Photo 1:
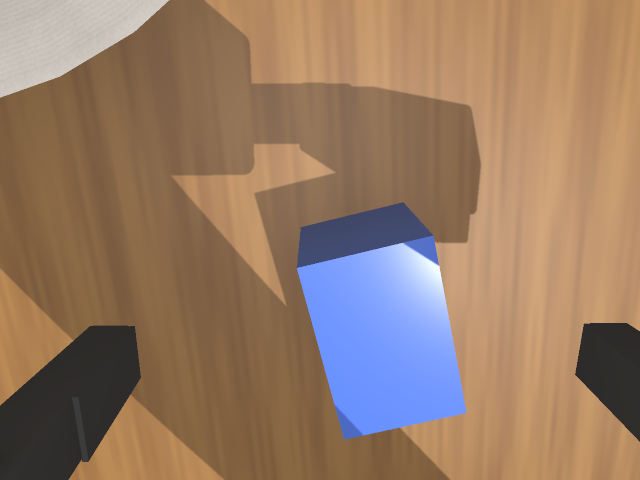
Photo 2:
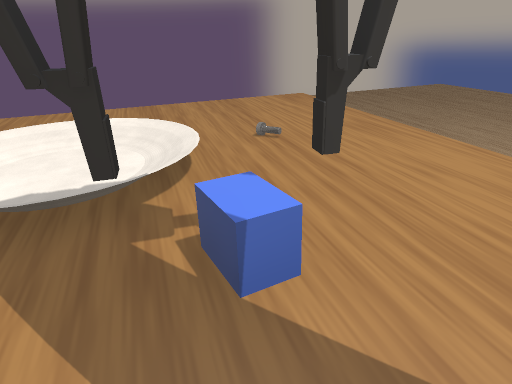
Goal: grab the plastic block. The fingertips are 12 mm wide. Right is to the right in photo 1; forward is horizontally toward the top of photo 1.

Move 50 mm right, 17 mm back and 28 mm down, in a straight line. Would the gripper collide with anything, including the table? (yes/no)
yes

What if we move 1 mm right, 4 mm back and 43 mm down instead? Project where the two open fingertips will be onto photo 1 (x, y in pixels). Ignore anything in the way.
(193, 292) and (504, 290)

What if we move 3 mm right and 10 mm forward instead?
(148, 307) and (601, 304)
